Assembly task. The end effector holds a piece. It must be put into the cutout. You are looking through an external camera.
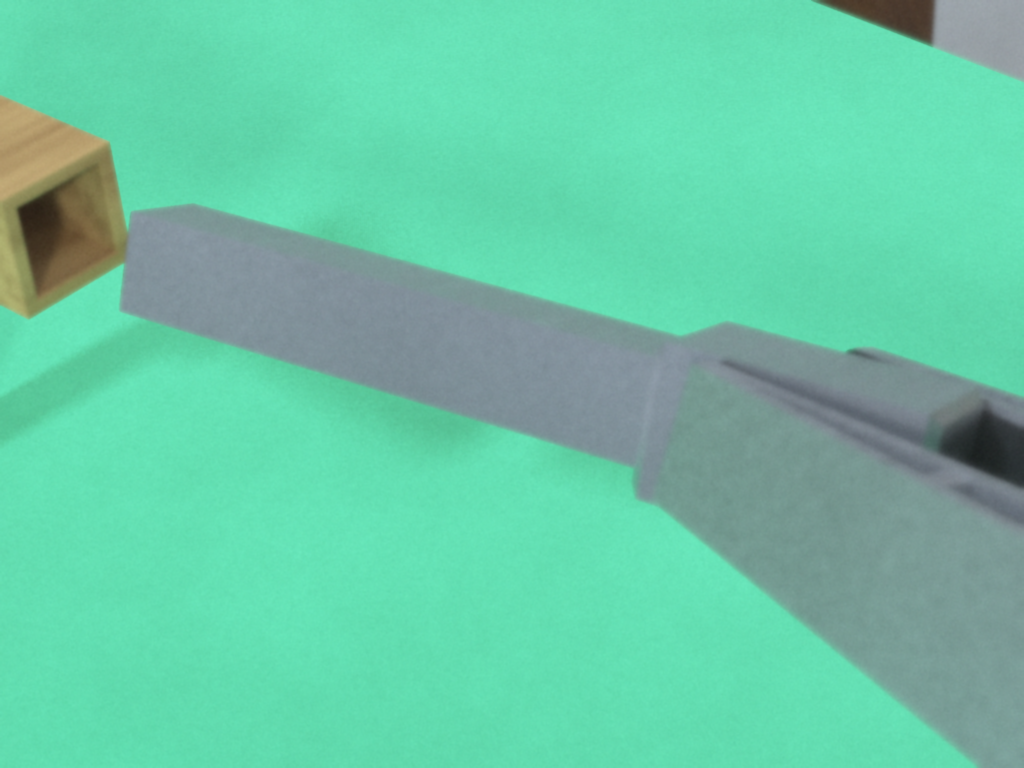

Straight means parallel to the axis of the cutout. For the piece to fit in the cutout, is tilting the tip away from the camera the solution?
Yes
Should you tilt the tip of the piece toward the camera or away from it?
away
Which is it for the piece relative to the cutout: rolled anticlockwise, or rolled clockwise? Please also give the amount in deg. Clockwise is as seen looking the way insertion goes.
clockwise, 25°
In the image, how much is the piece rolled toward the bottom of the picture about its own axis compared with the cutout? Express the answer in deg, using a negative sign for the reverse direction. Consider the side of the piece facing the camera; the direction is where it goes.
-25
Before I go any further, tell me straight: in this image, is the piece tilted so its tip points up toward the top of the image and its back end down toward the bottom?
No
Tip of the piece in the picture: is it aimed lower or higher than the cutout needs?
lower
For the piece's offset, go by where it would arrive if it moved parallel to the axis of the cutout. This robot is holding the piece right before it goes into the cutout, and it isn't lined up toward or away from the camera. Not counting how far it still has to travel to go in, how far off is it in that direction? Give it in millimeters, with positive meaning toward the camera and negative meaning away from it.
-3.7 mm
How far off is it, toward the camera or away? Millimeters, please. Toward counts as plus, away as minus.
-3.7 mm
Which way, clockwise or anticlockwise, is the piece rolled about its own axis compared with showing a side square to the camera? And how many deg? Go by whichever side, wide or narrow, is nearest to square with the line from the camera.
anticlockwise, 15°
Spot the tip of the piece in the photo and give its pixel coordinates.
[153, 255]
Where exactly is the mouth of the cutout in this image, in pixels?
[69, 230]
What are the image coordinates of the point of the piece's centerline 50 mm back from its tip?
[619, 389]
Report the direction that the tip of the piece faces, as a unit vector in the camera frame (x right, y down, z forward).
[-0.87, -0.26, 0.42]
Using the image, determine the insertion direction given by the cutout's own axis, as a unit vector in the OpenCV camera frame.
[-0.76, -0.34, 0.55]
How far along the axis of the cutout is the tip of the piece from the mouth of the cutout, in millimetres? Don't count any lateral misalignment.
7.9 mm
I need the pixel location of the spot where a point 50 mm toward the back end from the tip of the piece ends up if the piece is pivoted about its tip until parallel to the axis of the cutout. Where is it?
[557, 443]
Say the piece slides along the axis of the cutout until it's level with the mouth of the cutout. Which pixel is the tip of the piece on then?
[100, 230]
